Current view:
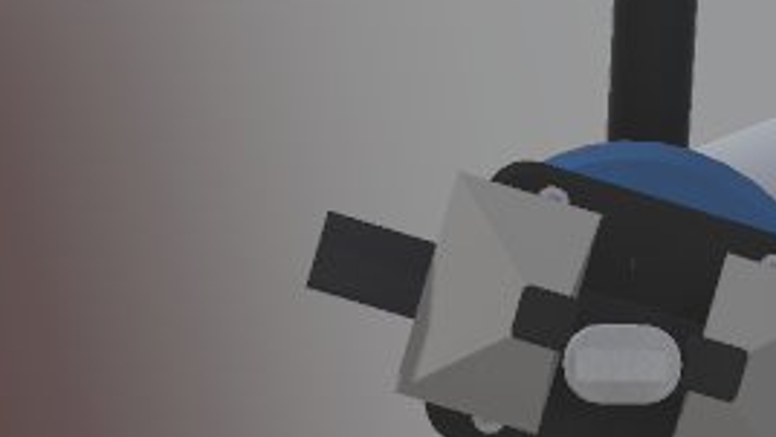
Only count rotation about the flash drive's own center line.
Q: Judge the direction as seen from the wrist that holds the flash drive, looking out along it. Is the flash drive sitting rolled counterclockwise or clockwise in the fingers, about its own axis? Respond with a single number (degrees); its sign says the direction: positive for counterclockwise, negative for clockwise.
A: -16
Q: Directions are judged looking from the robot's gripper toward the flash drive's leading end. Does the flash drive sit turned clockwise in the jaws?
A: yes
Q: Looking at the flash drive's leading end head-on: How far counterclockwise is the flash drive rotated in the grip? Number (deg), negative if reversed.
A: 16
